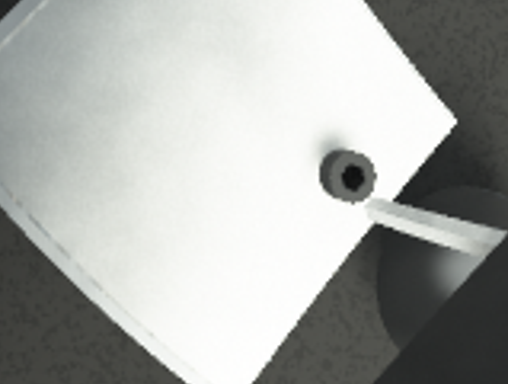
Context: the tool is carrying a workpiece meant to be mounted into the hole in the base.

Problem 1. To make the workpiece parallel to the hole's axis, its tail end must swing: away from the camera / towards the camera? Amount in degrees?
0°

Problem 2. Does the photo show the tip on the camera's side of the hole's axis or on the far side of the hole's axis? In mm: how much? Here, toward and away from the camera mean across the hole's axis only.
3.1 mm to the camera's side

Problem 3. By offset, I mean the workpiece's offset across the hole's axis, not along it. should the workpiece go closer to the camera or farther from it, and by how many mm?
farther from the camera, 3.1 mm

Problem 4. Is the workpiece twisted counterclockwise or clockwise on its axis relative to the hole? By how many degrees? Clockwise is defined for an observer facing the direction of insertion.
Unclear from this view: probably between 17° clockwise and 19° counterclockwise. I'd look again from closer, or from another side.
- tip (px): (375,208)
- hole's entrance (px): (353,177)
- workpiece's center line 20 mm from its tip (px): (437,227)
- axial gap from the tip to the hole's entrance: 18.5 mm
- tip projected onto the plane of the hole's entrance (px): (332,195)
